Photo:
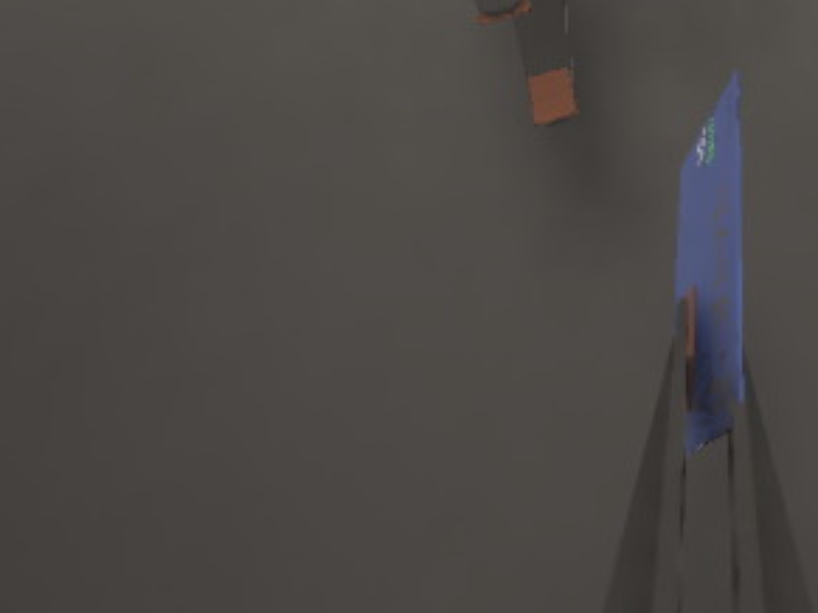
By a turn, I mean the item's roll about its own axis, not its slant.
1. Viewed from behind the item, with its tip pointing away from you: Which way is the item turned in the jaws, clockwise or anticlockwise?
clockwise
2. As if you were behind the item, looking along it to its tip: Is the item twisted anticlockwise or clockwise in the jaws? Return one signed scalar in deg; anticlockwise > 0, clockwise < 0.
-17.0
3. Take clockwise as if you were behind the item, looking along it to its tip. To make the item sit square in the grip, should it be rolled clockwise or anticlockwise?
anticlockwise
